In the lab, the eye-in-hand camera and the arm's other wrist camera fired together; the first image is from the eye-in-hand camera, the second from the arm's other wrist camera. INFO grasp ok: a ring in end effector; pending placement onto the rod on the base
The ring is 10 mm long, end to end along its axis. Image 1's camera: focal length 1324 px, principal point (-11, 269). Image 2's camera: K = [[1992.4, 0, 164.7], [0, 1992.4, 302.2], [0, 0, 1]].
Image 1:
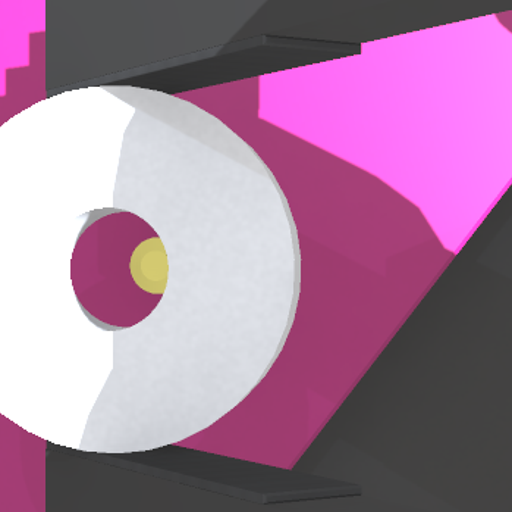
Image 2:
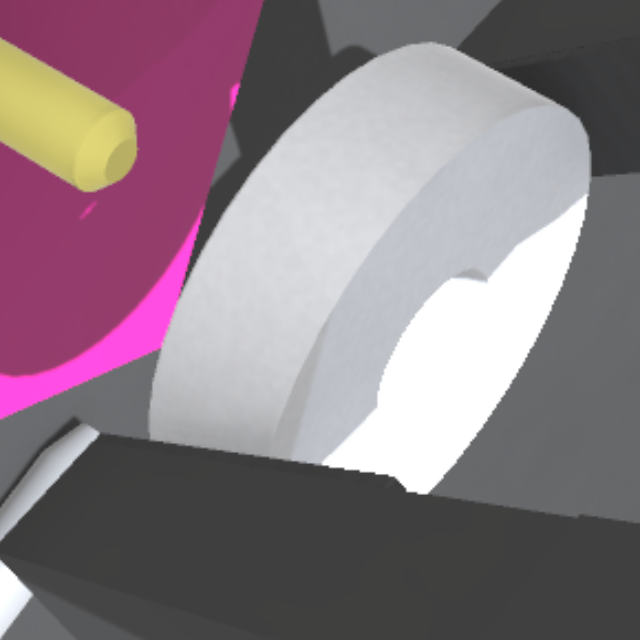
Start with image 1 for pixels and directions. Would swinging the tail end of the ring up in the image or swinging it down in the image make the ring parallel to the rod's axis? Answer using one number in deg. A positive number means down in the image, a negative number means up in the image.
+1

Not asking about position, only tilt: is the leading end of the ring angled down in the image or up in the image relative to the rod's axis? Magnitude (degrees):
down, 1 degree

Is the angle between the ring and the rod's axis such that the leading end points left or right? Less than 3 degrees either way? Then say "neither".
neither
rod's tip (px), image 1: (155, 265)
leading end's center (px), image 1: (125, 269)
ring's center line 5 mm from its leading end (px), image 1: (116, 269)
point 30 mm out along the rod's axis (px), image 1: (103, 271)
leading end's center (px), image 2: (321, 278)
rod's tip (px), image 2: (121, 160)
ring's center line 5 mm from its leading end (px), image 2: (377, 313)
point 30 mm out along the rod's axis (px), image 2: (450, 355)
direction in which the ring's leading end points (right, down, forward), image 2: [-0.74, -0.49, 0.46]
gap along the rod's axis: 19 mm
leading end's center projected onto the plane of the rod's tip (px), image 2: (121, 160)
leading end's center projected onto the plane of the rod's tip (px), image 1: (156, 266)

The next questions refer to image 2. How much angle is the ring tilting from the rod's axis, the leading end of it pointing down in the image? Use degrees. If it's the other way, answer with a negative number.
-1
